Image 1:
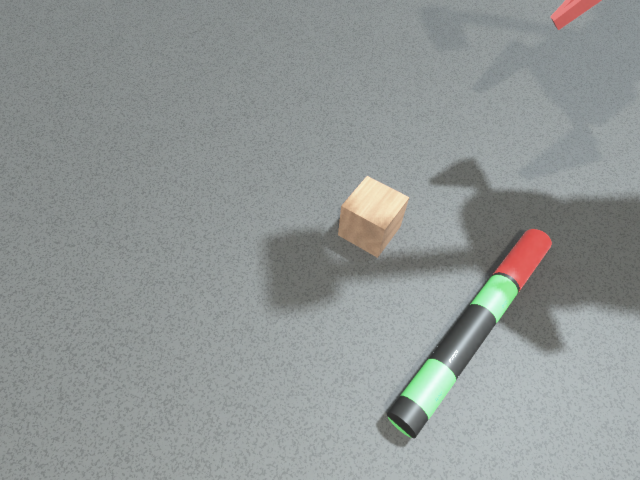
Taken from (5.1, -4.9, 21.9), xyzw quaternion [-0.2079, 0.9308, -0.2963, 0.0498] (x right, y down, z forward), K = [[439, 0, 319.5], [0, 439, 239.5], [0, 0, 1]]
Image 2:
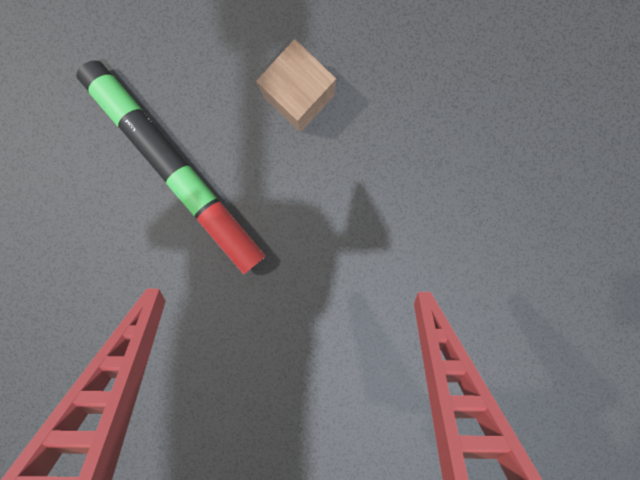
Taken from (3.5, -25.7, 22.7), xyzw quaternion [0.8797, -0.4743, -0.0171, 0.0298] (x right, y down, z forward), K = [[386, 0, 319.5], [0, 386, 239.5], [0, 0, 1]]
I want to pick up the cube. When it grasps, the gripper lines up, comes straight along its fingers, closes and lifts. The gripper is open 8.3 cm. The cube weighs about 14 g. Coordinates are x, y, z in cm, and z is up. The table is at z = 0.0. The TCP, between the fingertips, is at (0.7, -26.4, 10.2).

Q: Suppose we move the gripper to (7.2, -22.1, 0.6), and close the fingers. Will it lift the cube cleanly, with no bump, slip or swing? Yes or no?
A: No

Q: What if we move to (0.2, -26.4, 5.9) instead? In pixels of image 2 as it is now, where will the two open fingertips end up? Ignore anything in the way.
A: (196, 283) and (385, 286)

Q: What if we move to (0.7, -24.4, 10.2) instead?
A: (112, 263) and (367, 266)

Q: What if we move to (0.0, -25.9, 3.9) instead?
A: (199, 273) and (368, 275)

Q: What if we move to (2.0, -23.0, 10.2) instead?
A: (94, 205) and (351, 208)
